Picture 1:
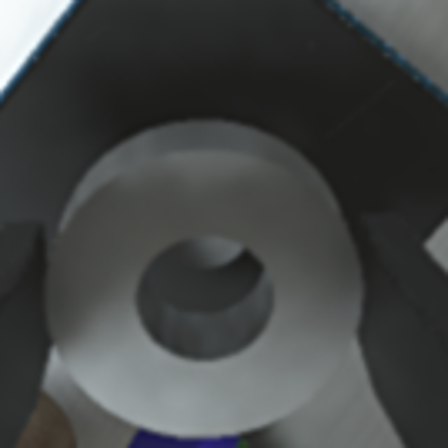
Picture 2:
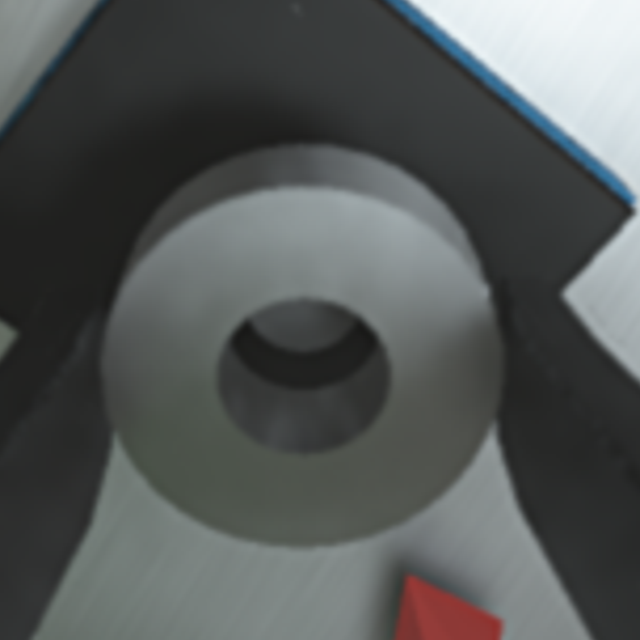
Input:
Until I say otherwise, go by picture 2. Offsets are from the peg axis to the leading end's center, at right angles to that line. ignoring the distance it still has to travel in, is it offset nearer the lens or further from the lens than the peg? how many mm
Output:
nearer the lens, 1 mm
